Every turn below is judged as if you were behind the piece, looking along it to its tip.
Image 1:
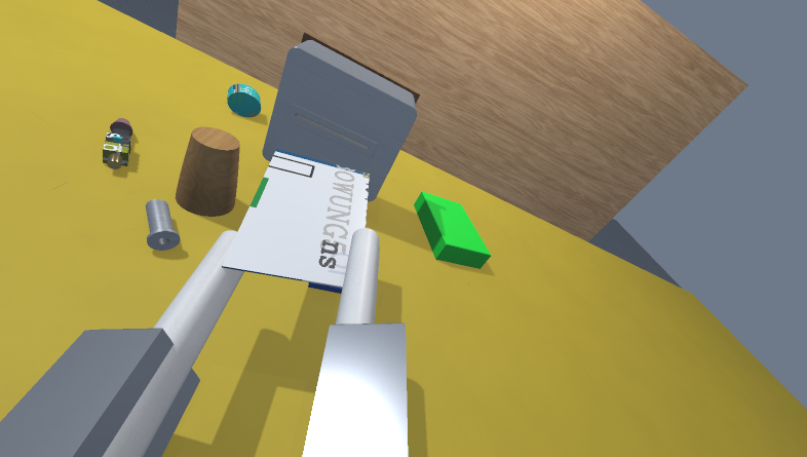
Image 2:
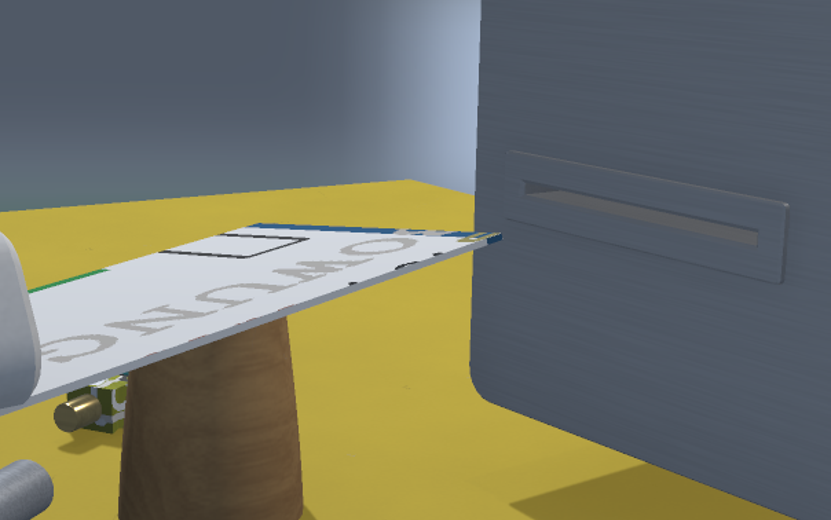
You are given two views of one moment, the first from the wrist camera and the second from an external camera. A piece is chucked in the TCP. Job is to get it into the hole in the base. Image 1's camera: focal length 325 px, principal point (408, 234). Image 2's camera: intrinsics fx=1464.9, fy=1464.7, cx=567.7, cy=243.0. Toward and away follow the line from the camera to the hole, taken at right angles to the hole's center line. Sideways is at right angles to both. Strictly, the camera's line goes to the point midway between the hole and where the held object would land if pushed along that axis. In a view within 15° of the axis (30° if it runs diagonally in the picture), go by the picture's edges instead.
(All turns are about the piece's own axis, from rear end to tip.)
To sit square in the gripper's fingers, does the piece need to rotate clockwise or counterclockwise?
Counterclockwise

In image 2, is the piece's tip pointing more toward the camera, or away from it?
Away
